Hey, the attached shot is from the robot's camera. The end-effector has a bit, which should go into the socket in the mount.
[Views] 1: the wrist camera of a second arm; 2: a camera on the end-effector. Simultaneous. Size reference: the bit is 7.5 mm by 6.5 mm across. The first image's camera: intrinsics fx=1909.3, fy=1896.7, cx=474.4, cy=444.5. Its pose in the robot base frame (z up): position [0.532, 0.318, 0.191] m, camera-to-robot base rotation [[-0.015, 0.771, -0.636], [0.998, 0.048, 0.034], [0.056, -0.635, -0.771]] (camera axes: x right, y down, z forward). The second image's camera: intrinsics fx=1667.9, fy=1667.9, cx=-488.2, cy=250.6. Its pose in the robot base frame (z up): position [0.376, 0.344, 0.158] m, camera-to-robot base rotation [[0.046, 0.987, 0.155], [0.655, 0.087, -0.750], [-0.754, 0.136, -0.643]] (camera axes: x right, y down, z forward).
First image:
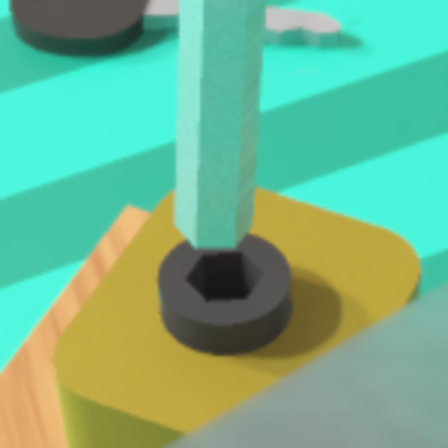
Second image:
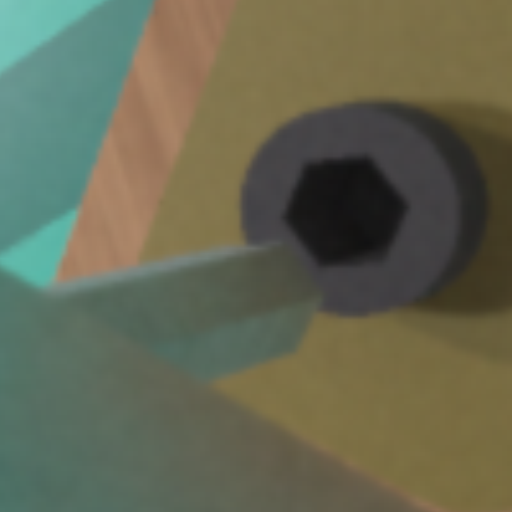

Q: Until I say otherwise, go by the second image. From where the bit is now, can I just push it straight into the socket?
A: Not yet. Tilt the bit's back end 5° to the far side, pivoting on its tip. Shift the bit 3.6 mm toward the top of the picture and 1.7 mm to the near side. Then guide it straight in.
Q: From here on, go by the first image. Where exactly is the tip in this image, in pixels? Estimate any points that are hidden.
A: (213, 228)
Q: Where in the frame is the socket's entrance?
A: (224, 276)
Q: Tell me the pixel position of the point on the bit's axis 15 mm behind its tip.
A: (218, 106)
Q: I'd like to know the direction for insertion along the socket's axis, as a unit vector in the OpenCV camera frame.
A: [-0.06, 0.63, 0.77]
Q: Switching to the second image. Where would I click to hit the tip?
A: (262, 297)
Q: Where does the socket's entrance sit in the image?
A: (343, 212)
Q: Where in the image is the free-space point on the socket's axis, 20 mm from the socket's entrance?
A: (190, 254)
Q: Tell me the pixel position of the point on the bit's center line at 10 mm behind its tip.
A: (193, 317)
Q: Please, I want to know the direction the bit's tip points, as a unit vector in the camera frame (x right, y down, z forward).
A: [0.70, -0.09, 0.70]
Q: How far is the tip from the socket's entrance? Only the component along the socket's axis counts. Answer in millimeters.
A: 10.6 mm
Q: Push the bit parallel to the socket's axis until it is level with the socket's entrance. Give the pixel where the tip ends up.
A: (338, 272)
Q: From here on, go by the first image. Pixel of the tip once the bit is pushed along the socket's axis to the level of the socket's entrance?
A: (218, 303)
